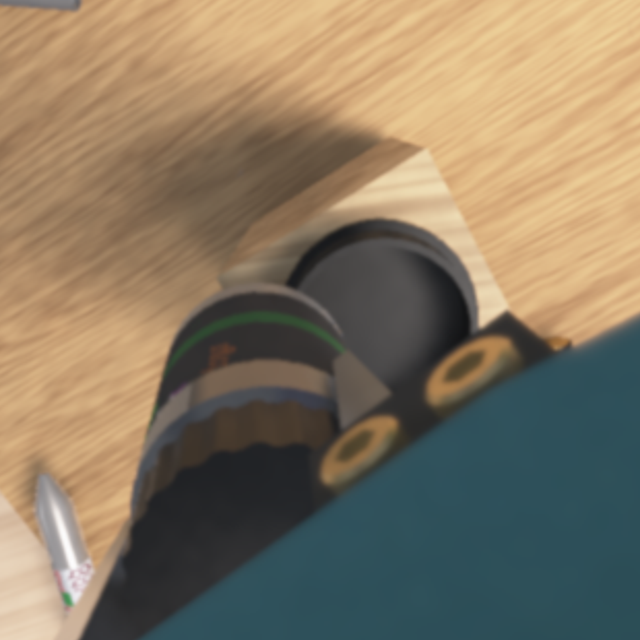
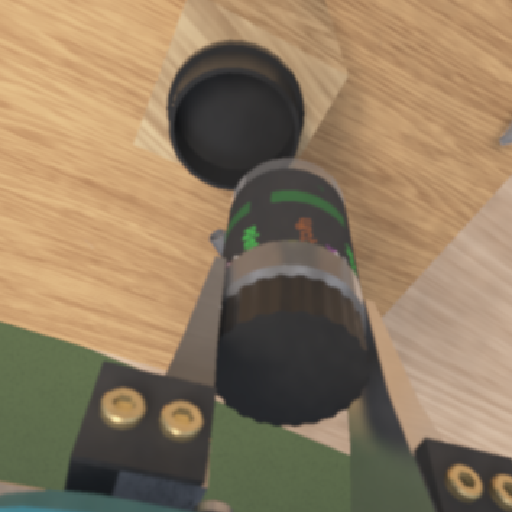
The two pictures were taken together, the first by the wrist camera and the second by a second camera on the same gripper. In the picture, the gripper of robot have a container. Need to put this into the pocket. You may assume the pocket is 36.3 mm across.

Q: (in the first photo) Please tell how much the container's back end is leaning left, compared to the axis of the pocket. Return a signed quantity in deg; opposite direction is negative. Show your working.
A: Leading end at (257, 370)
50 mm back along its center line: (266, 490)
If it were straight, that would be at (228, 482)
The difference has a component of 37.4 px right
At about 7.44 px/mm, that's 37.4 / 7.44 = 5.0 mm
Its back end leans asin(5.0 / 50) = 6° that way, so its leading end points left
Answer: -6
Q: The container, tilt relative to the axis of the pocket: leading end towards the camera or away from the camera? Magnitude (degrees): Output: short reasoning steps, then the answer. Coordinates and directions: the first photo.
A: If it were straight, the container would be seen about 18° from end-on
It's seen about 19° from end-on
Its back end leans 19 - 18 = 1° away from the camera, so its leading end points towards the camera
Answer: 1 degree towards
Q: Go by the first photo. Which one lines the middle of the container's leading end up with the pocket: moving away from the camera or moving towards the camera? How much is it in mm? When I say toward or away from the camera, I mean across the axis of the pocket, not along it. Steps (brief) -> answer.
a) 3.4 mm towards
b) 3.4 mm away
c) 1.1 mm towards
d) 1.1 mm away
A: The first photo: leading end at (257, 370), pocket at (381, 337)
The second photo: leading end at (287, 209), pocket at (234, 134)
Let g be the gap along the axis, d the offset away from the first photo's camera, and s the offset to the right in the first photo
s ≈ -24.3 mm
In the first photo it looks -0.1 mm out along the axis: 0.27 g + 0.93 d + 0.27 s = -0.1
In the second photo it looks 20.4 mm out along the axis: 0.44 g - 0.56 d - 0.7 s = 20.4
Solving: g = 12.1 mm, d = 3.4 mm
Answer: a
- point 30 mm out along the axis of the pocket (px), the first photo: (393, 383)
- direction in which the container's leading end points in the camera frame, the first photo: [-0.04, -0.40, 0.92]
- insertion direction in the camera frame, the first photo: [0.07, -0.37, 0.92]
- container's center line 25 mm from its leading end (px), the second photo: (288, 253)
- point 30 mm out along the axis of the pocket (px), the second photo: (230, 187)
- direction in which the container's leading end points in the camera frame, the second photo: [0.01, -0.61, 0.79]
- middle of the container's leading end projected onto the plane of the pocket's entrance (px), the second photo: (286, 188)
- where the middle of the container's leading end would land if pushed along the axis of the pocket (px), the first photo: (262, 352)
